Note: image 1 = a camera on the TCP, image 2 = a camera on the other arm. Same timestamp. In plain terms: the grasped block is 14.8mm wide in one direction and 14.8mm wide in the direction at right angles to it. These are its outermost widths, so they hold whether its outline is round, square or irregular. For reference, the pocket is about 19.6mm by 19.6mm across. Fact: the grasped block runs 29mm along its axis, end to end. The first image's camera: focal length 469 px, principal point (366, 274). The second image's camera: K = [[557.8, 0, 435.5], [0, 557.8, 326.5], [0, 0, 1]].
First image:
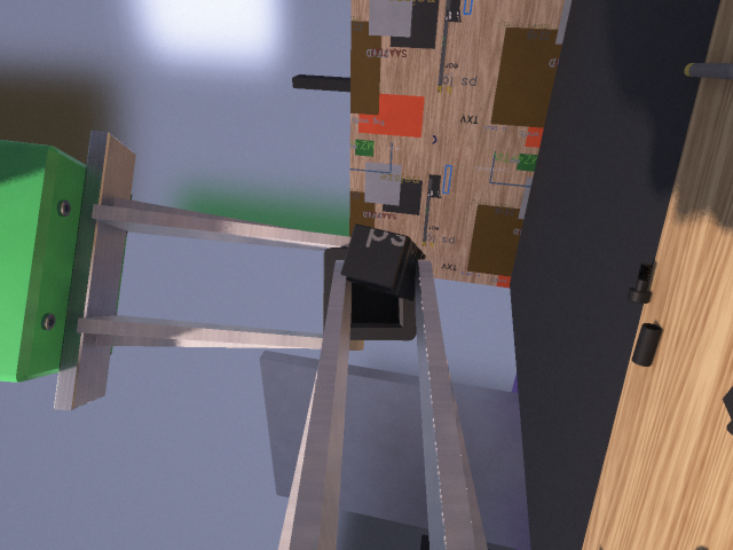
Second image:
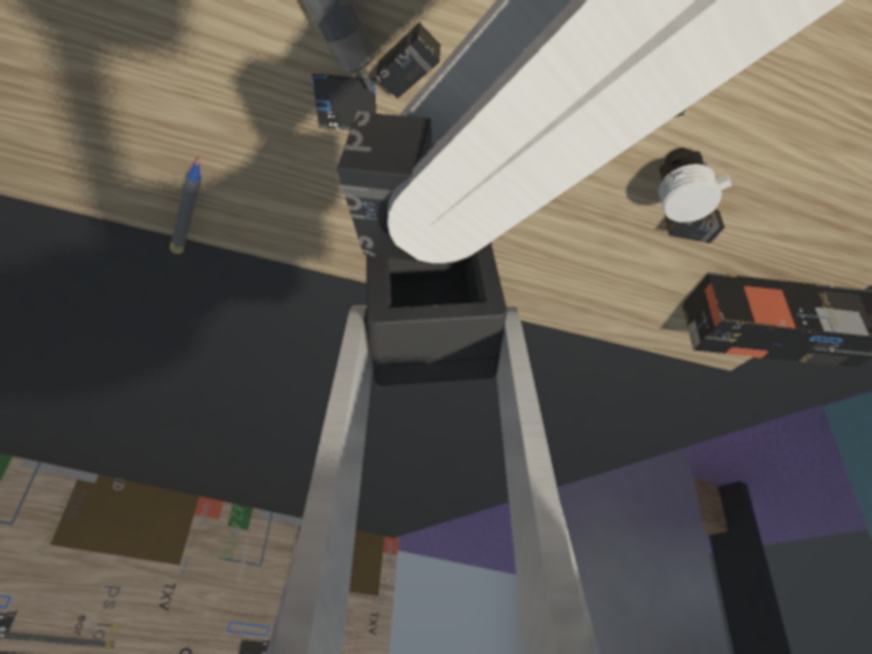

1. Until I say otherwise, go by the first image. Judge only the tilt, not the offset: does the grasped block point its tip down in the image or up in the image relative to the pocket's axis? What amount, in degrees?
Down, 5°

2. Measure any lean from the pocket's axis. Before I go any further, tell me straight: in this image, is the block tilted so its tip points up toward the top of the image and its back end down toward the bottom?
No

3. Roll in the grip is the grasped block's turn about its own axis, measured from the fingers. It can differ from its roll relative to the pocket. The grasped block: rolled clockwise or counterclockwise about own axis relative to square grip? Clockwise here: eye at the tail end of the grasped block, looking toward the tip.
Clockwise

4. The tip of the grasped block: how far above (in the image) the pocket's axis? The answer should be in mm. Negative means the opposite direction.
6

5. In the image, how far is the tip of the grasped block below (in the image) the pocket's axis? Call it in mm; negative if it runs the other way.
-6

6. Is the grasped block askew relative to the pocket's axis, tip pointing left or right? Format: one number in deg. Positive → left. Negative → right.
-14

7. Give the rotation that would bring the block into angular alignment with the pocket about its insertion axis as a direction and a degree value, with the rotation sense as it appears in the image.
anticlockwise 16 deg

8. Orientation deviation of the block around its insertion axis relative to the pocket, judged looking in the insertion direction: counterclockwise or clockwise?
clockwise

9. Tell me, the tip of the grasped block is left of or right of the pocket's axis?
Right

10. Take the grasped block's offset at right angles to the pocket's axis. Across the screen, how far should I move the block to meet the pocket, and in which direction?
9 mm to the left
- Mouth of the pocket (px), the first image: (369, 293)
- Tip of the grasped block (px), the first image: (397, 273)
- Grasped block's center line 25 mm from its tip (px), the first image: (376, 259)
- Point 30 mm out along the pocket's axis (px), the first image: (365, 291)
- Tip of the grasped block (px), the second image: (401, 232)
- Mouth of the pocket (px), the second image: (432, 270)
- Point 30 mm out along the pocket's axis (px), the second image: (433, 153)
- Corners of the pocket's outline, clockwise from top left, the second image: (387, 244), (469, 240), (481, 299), (390, 304)
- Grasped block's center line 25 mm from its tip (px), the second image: (386, 155)
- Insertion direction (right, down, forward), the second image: [-0.01, 0.65, 0.76]
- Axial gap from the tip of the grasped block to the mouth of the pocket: 4 mm
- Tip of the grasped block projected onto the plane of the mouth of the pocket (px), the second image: (401, 245)
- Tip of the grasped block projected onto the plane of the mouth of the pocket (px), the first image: (397, 273)

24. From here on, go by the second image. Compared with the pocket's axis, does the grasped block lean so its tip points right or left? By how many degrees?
Right, 4°
